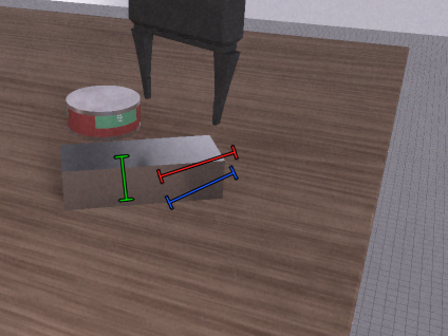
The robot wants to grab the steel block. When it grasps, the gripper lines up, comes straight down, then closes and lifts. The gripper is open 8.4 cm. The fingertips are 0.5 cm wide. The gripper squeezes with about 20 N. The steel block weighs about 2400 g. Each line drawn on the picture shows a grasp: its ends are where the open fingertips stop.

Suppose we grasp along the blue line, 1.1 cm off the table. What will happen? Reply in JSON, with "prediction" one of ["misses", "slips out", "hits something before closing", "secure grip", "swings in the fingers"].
{"prediction": "slips out"}
